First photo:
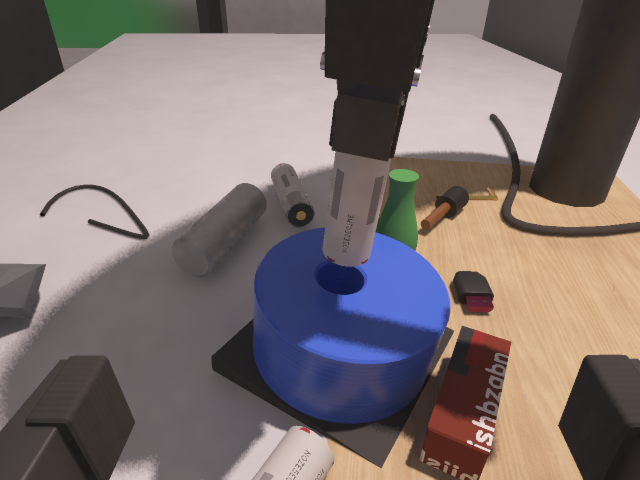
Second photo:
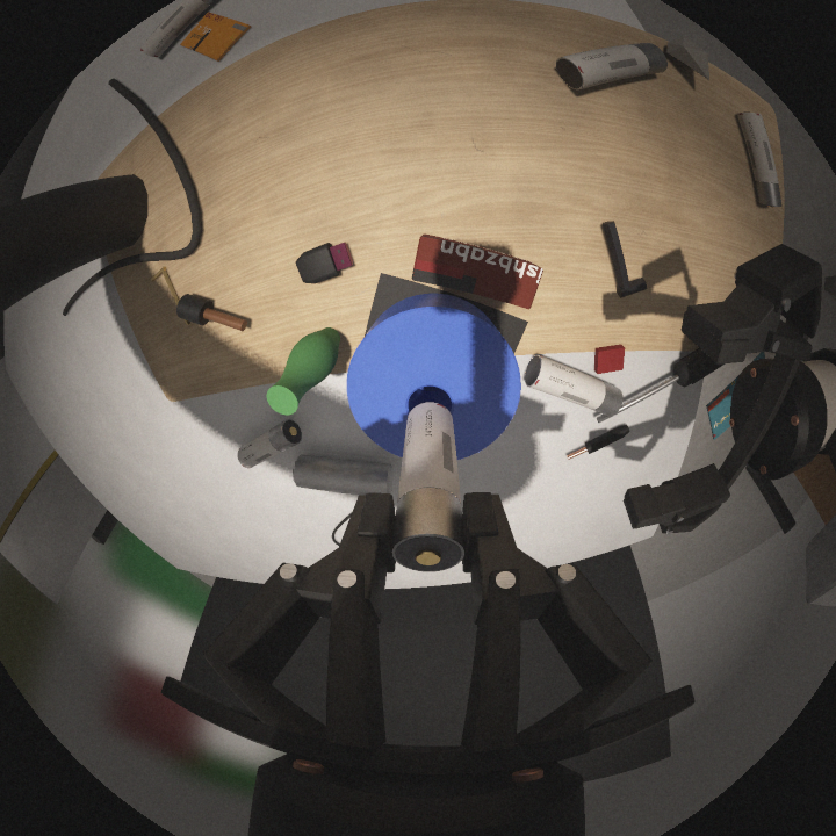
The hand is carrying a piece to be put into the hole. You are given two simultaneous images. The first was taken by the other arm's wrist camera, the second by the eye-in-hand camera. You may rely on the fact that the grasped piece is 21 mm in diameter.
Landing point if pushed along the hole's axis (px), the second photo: (430, 406)
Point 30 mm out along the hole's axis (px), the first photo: (350, 221)
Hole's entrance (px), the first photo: (340, 276)
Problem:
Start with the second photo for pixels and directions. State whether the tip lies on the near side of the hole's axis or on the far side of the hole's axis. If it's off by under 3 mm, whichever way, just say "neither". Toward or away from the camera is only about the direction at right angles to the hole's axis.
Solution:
neither
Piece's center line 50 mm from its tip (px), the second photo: (429, 504)
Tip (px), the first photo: (346, 251)
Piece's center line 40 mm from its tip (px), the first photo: (360, 169)
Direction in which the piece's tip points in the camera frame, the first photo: [-0.11, 0.79, 0.60]
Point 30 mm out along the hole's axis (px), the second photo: (429, 443)
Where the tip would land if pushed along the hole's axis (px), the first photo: (341, 276)
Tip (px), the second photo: (429, 421)
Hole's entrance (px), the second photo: (429, 407)
